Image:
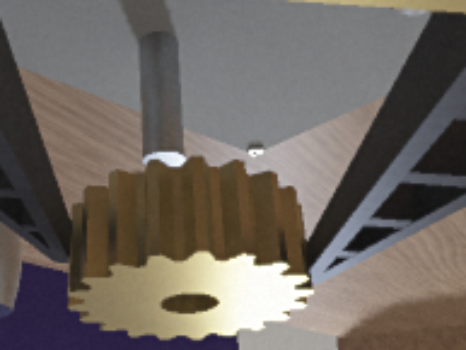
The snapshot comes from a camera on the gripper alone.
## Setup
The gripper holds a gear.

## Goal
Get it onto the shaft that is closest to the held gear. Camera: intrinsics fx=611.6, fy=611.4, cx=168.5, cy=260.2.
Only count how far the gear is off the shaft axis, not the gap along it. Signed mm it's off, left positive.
-5.2 mm

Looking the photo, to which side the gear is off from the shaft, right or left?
Right

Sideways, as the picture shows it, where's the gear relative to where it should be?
Too far right

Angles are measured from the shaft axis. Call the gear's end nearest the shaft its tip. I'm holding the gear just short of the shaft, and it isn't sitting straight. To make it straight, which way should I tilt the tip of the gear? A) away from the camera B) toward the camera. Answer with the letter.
B

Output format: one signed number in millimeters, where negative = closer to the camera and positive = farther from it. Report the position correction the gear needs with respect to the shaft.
12.2
